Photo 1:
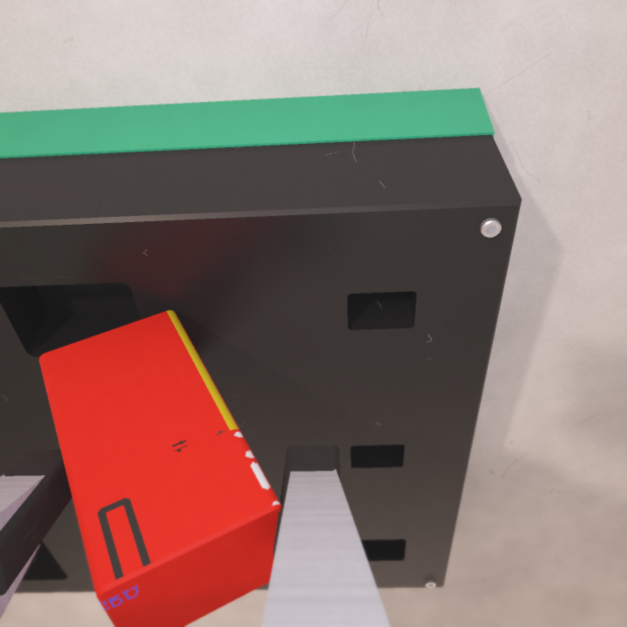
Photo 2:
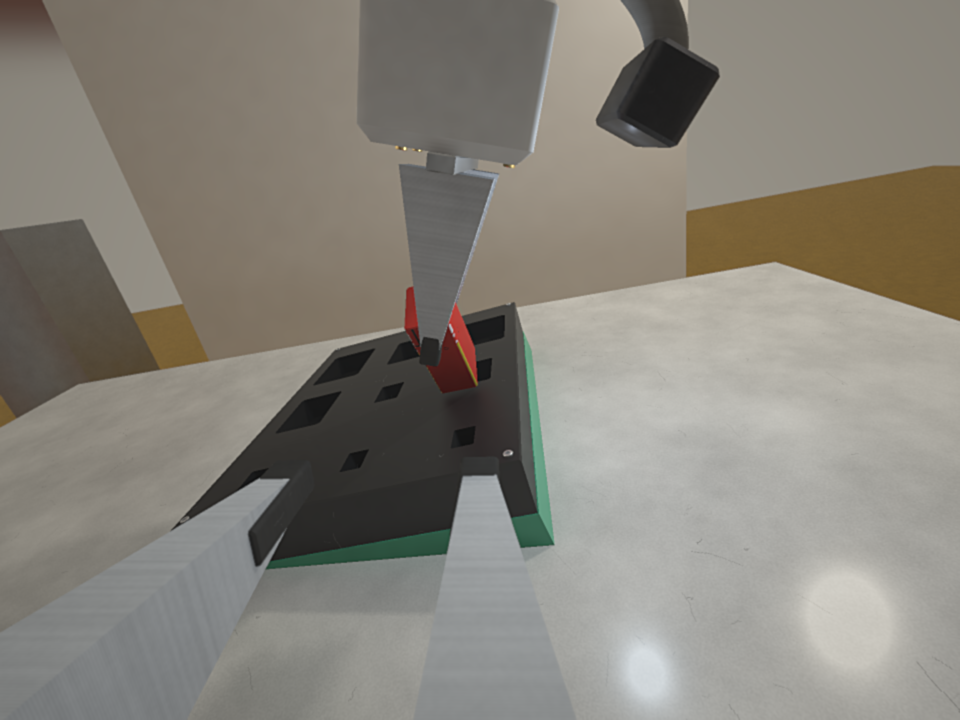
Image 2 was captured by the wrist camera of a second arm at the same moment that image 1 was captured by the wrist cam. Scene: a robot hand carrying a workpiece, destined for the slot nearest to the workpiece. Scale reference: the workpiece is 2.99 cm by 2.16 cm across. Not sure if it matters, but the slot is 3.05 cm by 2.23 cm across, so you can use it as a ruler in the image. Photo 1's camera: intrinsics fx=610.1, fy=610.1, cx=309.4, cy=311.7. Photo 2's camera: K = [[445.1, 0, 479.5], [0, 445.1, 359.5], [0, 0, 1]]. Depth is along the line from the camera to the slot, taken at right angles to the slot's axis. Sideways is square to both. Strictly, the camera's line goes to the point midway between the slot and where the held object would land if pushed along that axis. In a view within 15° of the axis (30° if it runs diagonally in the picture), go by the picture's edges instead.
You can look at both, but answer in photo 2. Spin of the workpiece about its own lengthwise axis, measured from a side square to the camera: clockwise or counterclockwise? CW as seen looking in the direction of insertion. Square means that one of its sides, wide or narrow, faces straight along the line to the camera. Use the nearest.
Clockwise
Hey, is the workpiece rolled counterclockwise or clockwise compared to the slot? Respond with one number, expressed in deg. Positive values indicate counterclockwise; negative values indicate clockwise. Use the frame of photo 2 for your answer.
0
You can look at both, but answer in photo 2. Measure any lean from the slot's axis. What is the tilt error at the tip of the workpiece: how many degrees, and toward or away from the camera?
28° away from the camera
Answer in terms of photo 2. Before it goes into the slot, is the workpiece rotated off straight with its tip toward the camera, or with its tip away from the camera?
It's rotated with its tip away from the camera.
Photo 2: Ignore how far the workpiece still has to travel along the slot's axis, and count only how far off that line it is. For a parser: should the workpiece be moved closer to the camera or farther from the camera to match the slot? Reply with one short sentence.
It should be moved farther from the camera.
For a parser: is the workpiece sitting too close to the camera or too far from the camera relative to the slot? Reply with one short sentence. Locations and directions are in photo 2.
It is too close to the camera.
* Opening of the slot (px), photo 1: [75, 322]
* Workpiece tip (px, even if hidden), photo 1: [120, 365]
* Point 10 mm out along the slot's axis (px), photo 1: [62, 353]
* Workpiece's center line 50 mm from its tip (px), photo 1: [191, 545]
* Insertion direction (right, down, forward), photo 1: [0.01, -0.67, 0.74]
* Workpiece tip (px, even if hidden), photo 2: [458, 370]
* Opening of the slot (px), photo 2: [474, 371]
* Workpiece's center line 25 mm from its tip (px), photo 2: [445, 343]
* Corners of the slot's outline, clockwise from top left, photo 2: [459, 365], [492, 357], [490, 378], [454, 387]
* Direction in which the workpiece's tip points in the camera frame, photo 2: [0.24, 0.59, 0.77]
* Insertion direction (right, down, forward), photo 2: [0.28, 0.88, 0.38]
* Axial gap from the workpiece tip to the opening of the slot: 8.2 mm
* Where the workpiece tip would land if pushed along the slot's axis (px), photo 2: [462, 382]
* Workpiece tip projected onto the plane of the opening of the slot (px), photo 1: [128, 339]
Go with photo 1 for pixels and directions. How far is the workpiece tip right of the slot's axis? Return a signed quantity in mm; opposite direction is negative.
12.5
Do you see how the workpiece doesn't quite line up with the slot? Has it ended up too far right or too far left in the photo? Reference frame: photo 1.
It's ended up too far right.
